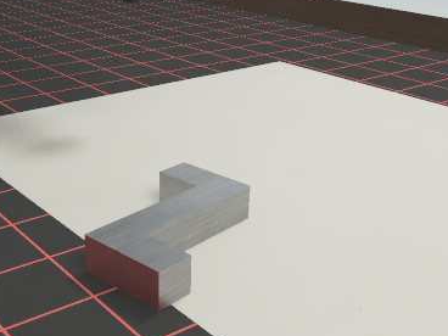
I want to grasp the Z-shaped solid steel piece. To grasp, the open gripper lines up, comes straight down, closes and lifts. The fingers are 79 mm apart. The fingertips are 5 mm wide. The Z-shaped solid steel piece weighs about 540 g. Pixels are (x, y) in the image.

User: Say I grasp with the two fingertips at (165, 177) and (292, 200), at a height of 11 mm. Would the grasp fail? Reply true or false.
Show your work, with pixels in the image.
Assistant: Way in: clear.
The fingers overlap it by 9 mm from their tips.
They meet a corner or a slope.
That's too steep for friction to hold.
Answer: true
